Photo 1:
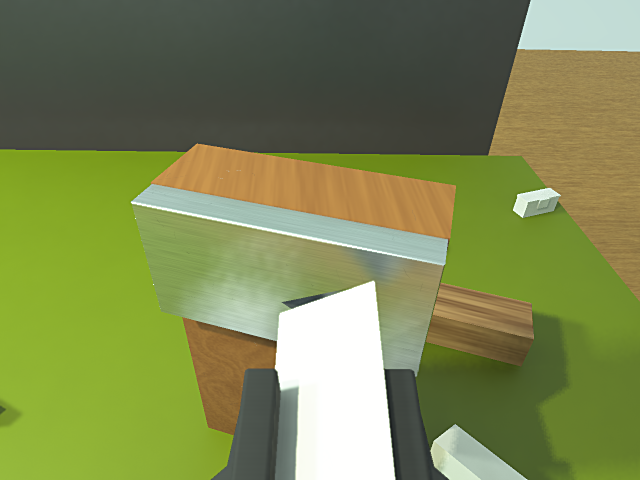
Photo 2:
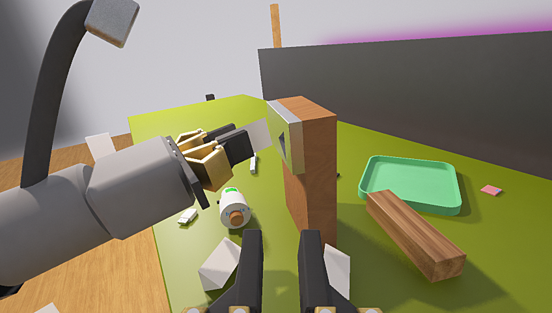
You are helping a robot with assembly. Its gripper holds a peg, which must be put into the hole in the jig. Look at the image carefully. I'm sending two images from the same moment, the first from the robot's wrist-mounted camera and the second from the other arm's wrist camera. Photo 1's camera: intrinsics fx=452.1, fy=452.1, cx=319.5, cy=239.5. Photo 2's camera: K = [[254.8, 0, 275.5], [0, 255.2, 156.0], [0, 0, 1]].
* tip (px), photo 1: (339, 313)
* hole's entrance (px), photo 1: (334, 314)
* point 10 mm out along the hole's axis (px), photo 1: (326, 335)
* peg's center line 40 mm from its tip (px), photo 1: (344, 459)
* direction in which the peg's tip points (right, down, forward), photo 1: [0.00, -0.71, 0.70]
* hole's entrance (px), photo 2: (282, 143)
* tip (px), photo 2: (265, 129)
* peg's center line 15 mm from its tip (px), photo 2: (252, 135)
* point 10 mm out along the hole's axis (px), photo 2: (273, 145)
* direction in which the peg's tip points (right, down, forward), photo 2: [0.84, -0.41, 0.35]
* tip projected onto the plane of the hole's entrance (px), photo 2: (282, 126)
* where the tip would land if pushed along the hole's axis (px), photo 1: (354, 273)
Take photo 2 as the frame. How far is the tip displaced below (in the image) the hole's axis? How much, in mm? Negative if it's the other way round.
-17
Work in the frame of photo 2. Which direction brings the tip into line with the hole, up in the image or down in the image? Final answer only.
down
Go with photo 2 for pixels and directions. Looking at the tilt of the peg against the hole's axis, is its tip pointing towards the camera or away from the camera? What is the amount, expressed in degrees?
away, 13 degrees
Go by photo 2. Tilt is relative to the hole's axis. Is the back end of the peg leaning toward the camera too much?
Yes
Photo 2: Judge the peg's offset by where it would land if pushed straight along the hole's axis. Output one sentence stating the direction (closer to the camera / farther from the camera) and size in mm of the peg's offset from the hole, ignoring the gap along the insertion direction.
The peg is 12 mm closer to the camera.
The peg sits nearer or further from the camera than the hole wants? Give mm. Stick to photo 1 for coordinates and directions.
Nearer, 21 mm.
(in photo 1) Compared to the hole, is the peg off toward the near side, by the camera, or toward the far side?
Toward the near side, 21 mm.
